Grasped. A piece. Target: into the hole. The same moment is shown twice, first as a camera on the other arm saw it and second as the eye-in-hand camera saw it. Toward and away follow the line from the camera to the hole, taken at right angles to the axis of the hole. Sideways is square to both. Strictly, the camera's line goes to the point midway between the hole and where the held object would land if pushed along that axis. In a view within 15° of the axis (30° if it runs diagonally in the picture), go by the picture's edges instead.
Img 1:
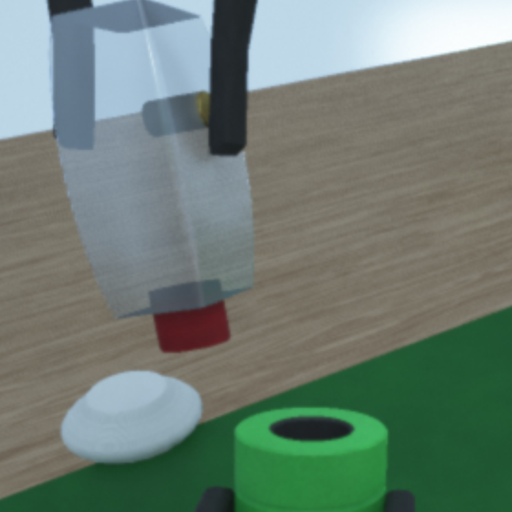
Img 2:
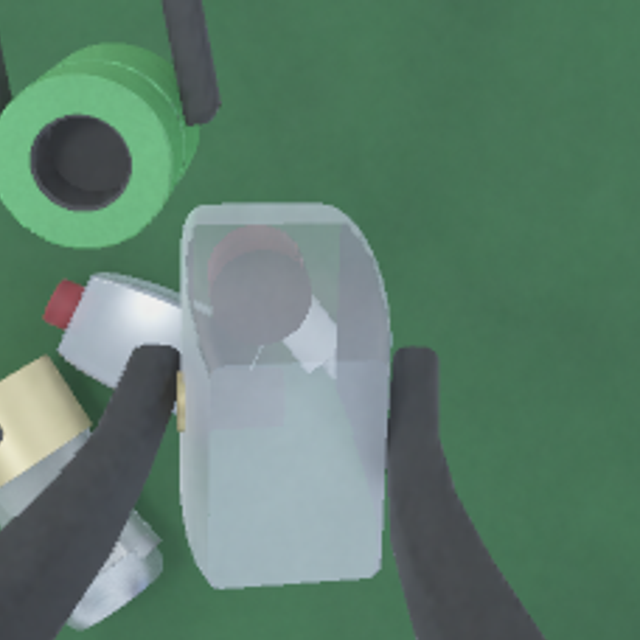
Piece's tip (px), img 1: (196, 345)
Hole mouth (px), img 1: (311, 428)
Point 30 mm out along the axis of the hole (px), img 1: (315, 250)
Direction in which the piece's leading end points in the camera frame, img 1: [0.15, 0.97, 0.17]
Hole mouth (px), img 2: (80, 163)
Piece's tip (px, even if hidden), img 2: (255, 268)
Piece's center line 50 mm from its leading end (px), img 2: (290, 436)
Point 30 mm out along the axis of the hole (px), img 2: (16, 233)
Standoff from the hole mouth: 10 mm
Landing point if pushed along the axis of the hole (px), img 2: (264, 244)
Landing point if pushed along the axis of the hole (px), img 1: (196, 397)
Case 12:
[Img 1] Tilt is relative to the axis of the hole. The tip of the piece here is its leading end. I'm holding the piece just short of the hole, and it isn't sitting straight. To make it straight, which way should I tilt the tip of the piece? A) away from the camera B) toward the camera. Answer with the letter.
A
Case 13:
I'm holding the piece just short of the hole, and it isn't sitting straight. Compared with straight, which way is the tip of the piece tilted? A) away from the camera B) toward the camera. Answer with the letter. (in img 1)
B
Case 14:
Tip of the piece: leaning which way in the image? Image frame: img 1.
Right
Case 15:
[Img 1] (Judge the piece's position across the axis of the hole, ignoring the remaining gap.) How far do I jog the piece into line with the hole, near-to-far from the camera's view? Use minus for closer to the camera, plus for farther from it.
-19 mm
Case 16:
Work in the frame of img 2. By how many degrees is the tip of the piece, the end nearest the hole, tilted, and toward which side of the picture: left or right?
9° to the left
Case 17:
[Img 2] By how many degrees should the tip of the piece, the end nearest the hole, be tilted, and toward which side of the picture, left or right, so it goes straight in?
9° to the right
